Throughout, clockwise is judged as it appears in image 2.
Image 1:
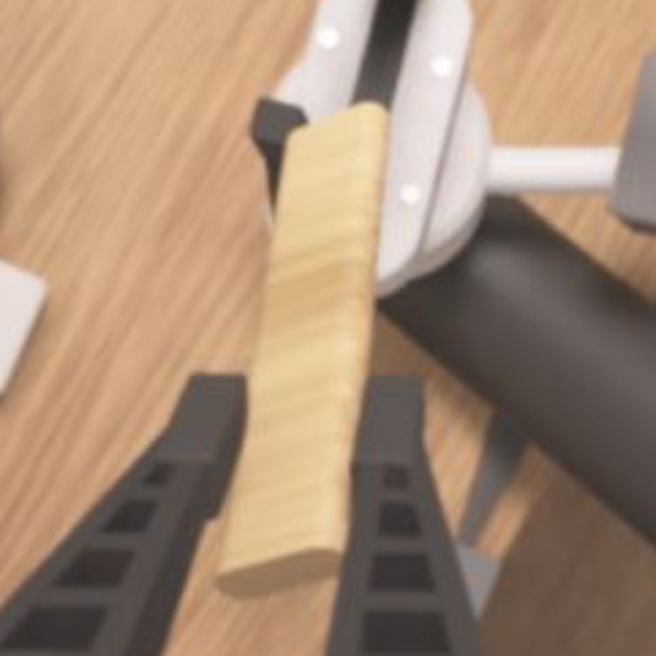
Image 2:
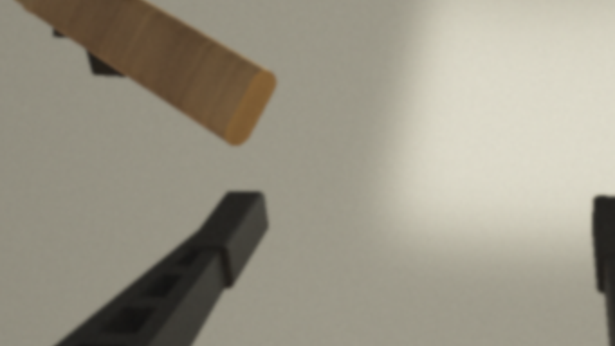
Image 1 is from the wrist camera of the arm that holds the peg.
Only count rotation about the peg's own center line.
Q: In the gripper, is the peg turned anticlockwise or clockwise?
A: Clockwise

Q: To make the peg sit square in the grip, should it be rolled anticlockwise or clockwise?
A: Anticlockwise

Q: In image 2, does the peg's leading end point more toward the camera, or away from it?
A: Toward
